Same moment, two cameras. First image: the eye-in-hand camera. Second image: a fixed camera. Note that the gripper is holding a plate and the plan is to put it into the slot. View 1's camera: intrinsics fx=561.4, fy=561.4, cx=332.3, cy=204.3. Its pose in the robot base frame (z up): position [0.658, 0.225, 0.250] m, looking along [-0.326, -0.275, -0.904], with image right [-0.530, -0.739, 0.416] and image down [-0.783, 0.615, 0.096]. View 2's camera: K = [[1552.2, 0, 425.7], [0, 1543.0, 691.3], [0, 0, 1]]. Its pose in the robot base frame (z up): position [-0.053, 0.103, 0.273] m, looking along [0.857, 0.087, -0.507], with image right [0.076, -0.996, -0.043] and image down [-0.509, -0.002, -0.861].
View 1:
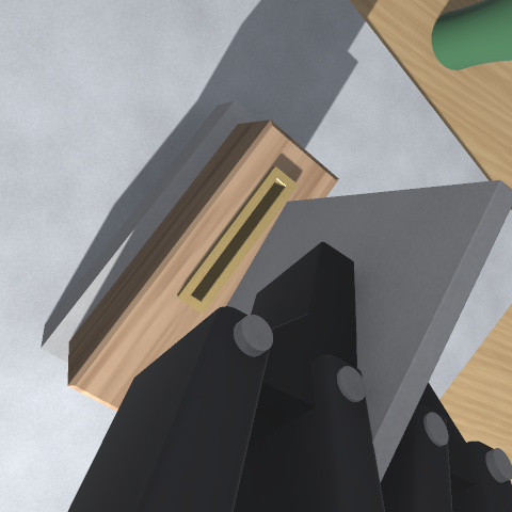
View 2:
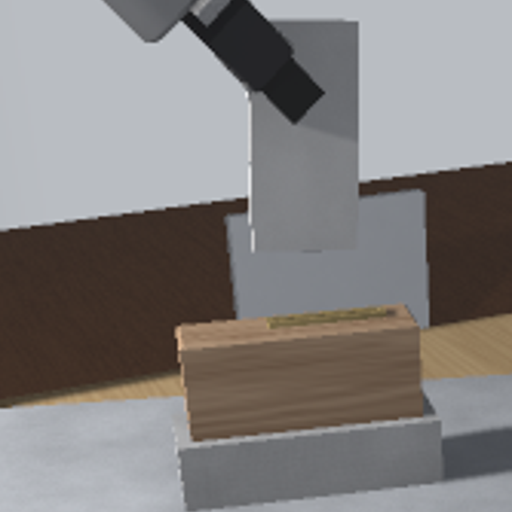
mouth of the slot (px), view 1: [239, 239]
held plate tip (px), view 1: [251, 274]
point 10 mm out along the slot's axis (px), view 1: [248, 244]
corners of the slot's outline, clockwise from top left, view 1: [277, 179], [285, 186], [201, 301], [191, 294]
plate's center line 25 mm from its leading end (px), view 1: [279, 284]
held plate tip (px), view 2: [304, 250]
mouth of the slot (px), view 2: [326, 314]
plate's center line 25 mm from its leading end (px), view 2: [304, 189]
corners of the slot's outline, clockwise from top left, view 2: [273, 318], [377, 308], [378, 310], [274, 321]
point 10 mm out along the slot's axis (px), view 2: [324, 291]
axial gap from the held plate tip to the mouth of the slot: 28.4 mm
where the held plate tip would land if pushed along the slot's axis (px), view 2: [310, 315]
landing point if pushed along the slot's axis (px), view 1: [226, 256]
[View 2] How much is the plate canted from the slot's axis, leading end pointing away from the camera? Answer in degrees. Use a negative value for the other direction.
-6
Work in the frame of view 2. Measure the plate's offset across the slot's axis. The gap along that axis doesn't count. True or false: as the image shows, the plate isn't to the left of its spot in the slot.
False
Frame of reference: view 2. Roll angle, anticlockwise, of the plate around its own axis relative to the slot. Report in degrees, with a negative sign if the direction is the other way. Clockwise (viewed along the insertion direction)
5
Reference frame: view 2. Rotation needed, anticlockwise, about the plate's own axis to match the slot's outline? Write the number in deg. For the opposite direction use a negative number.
-5
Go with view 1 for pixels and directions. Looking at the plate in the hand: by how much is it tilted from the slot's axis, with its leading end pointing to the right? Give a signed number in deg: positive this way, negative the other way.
1
